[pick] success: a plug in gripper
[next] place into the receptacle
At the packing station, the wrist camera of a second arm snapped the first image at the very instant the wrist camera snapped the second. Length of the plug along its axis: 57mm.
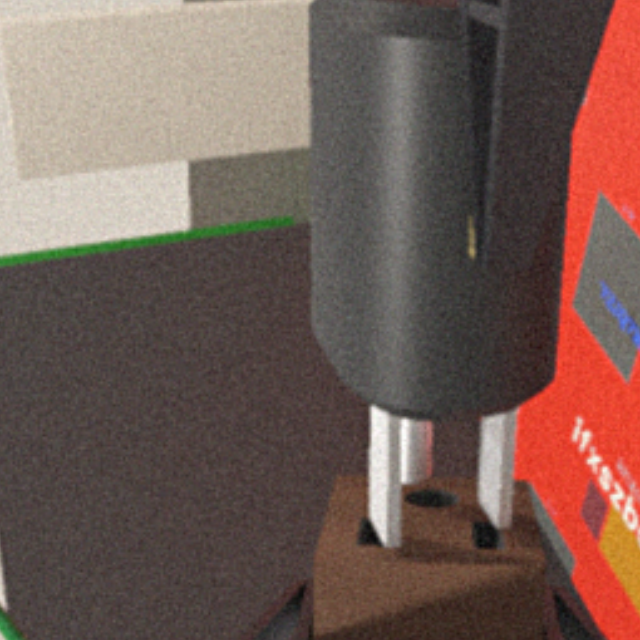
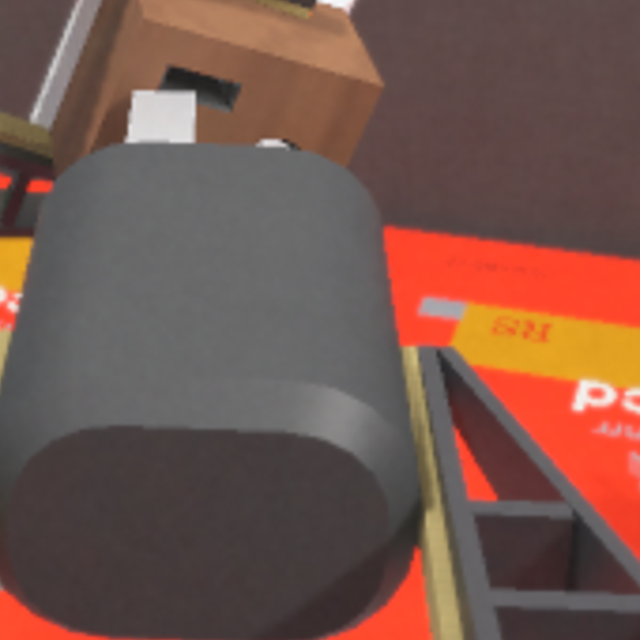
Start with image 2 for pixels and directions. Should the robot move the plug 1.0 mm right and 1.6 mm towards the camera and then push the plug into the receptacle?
No. That move goes the wrong way. Swing the plug's back end 9° right and 6° away from the camera, pivoting on its tip. Turn it 19° clockwise, as seen from its back end. Move the plug 1.0 mm right and 1.6 mm away from the camera. Then push it straight in.

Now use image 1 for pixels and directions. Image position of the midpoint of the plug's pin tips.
(425, 501)

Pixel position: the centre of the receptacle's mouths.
(431, 516)

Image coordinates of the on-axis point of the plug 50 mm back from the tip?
(437, 62)

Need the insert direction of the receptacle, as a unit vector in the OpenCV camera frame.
[-0.02, 0.99, 0.17]

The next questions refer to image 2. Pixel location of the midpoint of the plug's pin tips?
(213, 155)

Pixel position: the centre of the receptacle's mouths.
(222, 153)

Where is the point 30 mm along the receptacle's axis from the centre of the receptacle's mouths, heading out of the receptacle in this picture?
(278, 331)

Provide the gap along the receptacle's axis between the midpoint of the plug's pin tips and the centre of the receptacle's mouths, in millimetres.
2.4 mm

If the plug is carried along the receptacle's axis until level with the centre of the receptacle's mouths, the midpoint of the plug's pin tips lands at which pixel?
(209, 143)

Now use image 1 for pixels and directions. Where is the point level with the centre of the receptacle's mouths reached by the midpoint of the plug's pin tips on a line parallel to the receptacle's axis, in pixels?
(424, 521)

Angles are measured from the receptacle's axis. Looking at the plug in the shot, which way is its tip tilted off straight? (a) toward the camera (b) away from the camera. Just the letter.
b

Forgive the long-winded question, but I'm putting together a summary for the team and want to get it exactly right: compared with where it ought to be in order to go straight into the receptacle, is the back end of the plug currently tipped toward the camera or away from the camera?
Toward
